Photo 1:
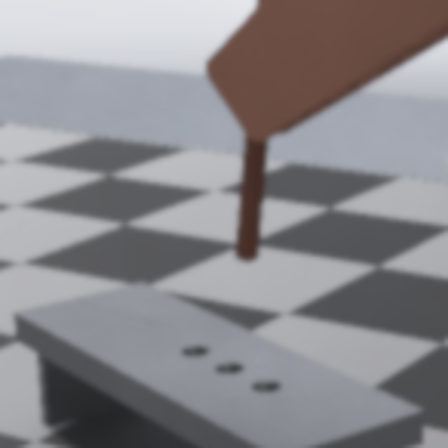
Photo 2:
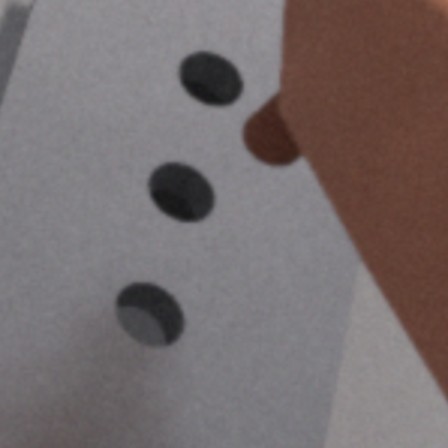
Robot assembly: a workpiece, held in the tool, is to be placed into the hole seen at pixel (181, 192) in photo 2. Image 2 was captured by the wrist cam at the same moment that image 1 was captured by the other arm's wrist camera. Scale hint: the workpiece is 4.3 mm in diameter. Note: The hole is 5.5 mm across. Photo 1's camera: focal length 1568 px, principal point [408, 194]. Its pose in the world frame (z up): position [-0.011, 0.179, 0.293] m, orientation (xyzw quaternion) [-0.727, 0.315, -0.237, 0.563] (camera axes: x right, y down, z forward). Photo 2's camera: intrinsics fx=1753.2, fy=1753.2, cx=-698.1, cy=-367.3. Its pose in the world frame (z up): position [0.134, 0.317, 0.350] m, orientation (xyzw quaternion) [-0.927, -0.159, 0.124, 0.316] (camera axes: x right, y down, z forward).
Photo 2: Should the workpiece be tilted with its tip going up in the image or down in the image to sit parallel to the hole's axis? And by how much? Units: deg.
Can't tell exactly from this view: probably between 3.0 degrees up and 26.0 degrees down. I'd look again from closer, or from another side.
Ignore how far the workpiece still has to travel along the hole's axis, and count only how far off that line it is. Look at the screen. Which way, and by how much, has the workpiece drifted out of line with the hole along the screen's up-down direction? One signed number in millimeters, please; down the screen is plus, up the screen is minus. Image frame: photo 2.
+4.4 mm
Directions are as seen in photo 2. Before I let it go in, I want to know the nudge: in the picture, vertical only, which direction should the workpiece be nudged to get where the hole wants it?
Up
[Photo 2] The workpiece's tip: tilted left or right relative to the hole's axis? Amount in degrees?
Unclear from this view: somewhere between 5.0 degrees left and 24.0 degrees right. I'd look again from closer, or from another side.
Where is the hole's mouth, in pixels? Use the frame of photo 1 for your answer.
[229, 368]
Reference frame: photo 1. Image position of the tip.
[246, 257]
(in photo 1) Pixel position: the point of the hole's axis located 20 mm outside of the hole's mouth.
[225, 266]
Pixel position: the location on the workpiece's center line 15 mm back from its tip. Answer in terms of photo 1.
[252, 181]
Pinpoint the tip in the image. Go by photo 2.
[271, 140]
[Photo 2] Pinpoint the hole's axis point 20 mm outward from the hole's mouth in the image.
[245, 98]
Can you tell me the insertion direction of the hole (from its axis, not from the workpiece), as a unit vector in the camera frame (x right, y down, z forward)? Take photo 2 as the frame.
[0.13, 0.62, 0.77]
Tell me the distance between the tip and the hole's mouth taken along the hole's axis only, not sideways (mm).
22.0
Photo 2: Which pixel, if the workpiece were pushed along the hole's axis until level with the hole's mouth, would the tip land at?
[197, 240]
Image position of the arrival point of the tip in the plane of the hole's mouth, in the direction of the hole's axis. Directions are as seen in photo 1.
[250, 371]
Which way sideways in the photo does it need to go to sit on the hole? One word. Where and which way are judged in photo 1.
left
